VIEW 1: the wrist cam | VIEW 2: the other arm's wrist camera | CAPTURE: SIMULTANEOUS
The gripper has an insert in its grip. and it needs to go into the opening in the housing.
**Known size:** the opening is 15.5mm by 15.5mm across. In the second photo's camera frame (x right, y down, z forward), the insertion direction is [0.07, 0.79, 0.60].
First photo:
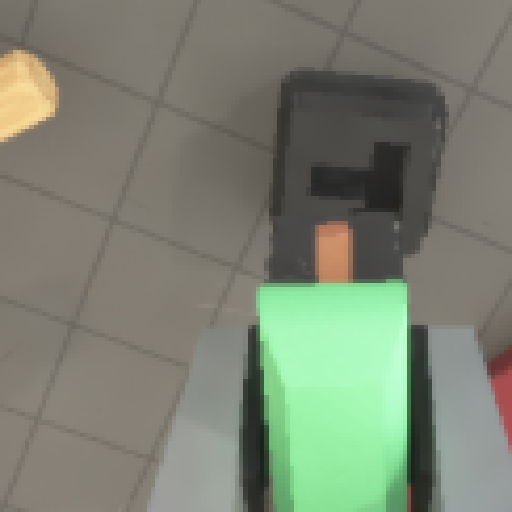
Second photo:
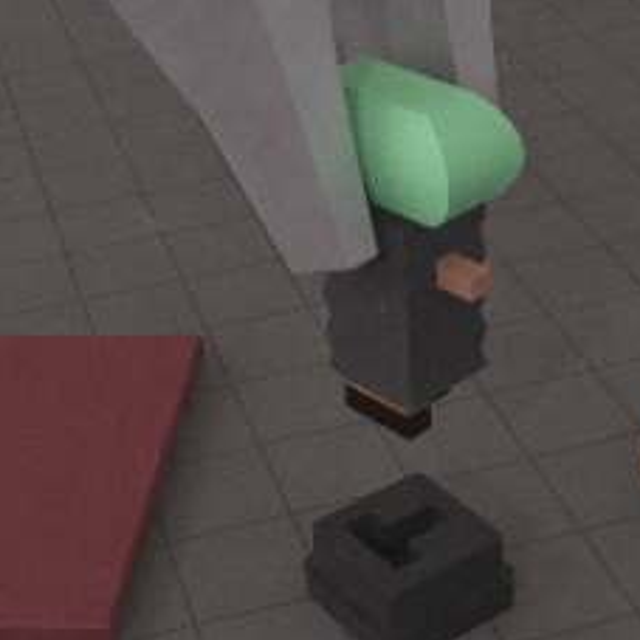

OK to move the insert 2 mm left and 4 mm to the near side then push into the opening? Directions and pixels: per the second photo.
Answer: No. Twist the insert 8.1° clockwise, as seen from its back end. Then make that move, and guide it straight in.
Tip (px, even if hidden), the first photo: [336, 252]
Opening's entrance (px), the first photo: [357, 184]
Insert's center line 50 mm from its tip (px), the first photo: [337, 449]
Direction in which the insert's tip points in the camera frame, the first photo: [0.00, -0.50, 0.87]
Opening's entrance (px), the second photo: [405, 529]
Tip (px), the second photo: [409, 406]
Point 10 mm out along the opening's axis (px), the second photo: [403, 482]
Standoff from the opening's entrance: 23 mm
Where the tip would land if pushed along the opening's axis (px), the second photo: [414, 515]
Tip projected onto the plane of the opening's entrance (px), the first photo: [336, 193]
